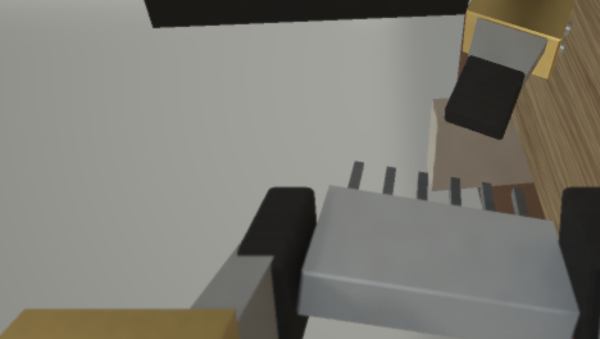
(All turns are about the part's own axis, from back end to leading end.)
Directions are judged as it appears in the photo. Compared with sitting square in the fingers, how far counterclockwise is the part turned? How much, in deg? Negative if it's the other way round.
-11
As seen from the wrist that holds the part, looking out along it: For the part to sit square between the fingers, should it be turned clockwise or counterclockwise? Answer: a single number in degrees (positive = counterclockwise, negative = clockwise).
11
